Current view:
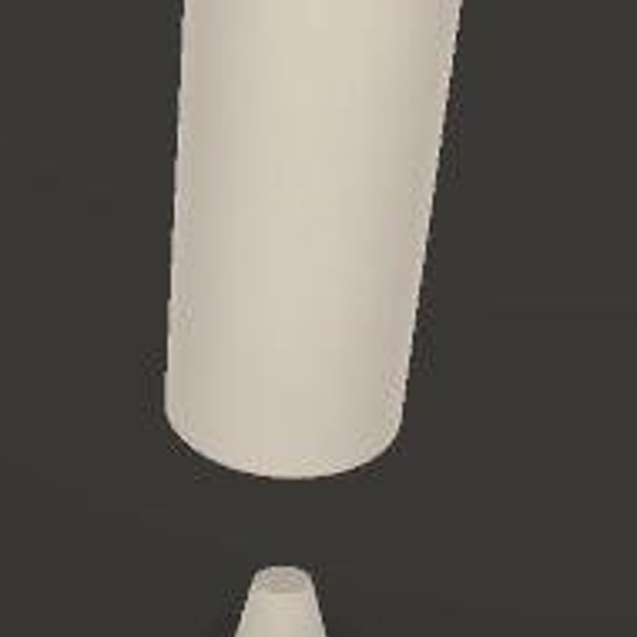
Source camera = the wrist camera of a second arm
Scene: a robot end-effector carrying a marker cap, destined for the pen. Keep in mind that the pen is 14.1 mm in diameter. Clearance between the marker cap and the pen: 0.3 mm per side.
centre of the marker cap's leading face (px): (282, 411)
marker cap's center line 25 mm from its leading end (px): (314, 75)
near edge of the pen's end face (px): (282, 594)
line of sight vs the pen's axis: 61°
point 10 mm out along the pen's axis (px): (285, 454)
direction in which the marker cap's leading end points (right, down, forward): [-0.04, 0.70, 0.71]
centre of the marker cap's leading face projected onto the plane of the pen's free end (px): (279, 548)
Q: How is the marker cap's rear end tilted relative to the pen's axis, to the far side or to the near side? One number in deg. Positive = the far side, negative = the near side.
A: -9
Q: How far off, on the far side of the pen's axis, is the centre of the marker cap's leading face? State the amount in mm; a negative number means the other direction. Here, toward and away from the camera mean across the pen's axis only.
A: 5.0
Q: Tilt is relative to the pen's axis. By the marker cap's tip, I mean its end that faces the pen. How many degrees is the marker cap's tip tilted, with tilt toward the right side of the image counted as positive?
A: -4°
